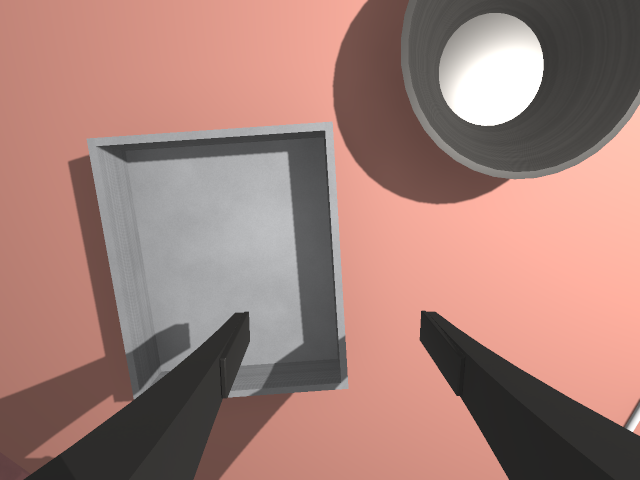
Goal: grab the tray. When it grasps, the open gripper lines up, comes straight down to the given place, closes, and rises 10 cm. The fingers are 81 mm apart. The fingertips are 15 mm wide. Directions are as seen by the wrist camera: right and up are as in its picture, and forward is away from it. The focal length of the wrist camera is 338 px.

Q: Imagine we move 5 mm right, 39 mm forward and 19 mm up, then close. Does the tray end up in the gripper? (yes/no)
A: yes
